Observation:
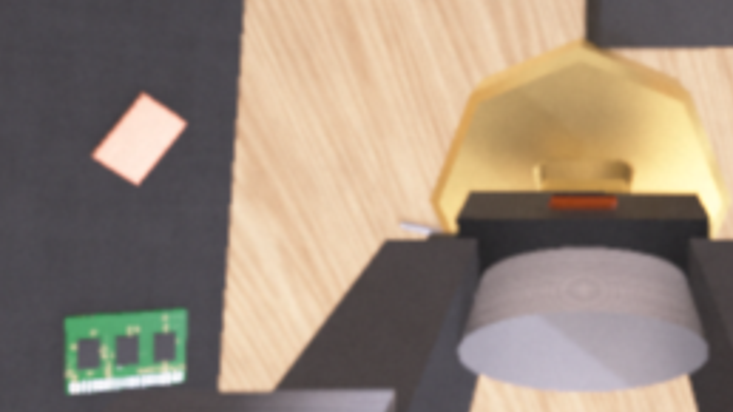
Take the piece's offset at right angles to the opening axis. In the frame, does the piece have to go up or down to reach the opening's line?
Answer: It has to go up in the frame.
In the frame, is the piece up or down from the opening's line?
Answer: It's down from the line in the frame.
